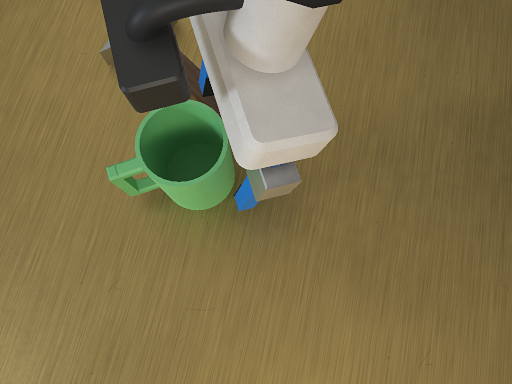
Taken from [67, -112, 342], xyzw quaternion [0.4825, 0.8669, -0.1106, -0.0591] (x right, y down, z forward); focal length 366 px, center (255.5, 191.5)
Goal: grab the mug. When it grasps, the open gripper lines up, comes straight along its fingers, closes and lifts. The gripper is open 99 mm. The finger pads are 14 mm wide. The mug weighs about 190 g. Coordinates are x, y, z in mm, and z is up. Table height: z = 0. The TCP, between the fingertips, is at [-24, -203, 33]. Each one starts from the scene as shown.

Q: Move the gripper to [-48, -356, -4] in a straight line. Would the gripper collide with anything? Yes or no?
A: Yes

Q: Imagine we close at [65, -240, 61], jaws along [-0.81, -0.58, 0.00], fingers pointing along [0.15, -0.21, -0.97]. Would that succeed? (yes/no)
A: yes

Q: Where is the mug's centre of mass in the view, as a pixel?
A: [185, 164]

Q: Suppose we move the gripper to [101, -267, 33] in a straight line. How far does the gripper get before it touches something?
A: All the way

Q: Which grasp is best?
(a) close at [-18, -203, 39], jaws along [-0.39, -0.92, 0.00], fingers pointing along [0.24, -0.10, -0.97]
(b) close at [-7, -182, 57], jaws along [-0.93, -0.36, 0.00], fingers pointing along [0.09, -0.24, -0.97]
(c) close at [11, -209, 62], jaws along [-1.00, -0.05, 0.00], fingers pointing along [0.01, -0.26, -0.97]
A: (c)

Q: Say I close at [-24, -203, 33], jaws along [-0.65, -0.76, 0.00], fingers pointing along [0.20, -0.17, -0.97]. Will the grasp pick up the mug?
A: No

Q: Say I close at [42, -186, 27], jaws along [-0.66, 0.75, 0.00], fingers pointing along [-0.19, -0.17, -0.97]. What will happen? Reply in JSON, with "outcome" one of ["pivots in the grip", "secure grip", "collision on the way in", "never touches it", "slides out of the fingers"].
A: {"outcome": "never touches it"}

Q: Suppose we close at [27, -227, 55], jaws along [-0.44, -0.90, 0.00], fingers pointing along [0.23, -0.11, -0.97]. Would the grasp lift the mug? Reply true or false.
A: true

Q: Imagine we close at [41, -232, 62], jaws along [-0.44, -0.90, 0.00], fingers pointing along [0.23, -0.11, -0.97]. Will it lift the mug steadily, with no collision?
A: Yes.

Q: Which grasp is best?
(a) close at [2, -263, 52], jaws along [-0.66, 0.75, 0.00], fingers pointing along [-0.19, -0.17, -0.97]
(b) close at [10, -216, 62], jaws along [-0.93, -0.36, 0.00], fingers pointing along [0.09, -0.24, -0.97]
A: (b)
